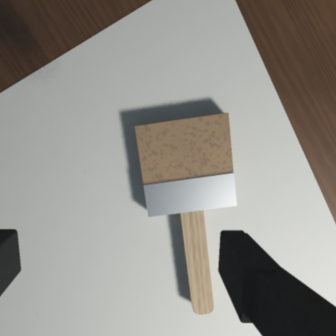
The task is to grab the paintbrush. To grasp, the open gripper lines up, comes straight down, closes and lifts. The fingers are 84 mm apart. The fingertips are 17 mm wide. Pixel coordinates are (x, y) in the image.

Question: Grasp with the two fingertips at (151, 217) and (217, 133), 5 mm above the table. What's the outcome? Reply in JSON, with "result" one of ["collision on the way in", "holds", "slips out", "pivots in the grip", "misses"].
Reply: {"result": "collision on the way in"}
